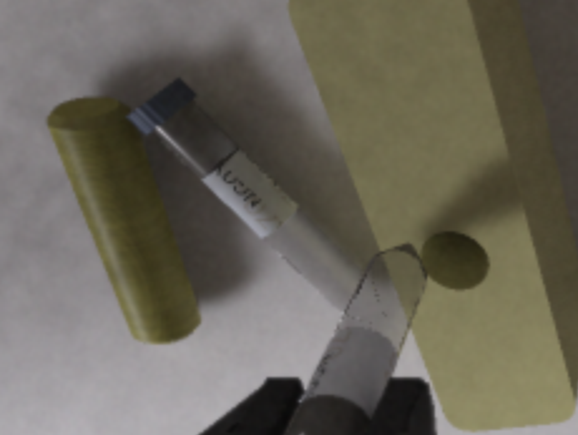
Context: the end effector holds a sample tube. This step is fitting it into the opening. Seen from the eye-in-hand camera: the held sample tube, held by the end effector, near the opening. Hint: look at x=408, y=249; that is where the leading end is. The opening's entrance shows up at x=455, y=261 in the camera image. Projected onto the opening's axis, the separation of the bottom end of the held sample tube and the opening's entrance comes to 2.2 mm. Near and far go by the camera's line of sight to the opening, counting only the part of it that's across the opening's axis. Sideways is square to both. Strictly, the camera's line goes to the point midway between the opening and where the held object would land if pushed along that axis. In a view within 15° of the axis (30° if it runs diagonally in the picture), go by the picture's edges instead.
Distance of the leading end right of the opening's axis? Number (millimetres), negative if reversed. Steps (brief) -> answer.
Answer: Leading end at x=408, y=249, opening at x=455, y=261
Gap along the axis ≈ 2.2 mm
Pushed straight in, it lands at x=411, y=243
Its miss has a component of 47.2 px left
Scale that way ≈ 4.9 px/mm
Offset = 47.2 / 4.9 = 9.6 mm
Answer: -9.6
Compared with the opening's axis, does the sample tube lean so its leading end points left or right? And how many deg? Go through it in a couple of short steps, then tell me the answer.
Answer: Leading end at x=408, y=249
50 mm back along its center line: x=343, y=400
If it were straight, that would be at x=333, y=401
The difference has a component of 8.2 px right
At about 6.41 px/mm, that's 8.2 / 6.41 = 1.3 mm
Its tail end leans asin(1.3 / 50) = 1° that way, so its leading end points left
Answer: Left, 1°
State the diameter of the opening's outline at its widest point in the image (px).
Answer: 71 px
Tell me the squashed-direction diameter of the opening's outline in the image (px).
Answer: 56 px
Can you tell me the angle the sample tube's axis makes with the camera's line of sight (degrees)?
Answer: 33°
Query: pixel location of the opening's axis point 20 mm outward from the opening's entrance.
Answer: x=434, y=313
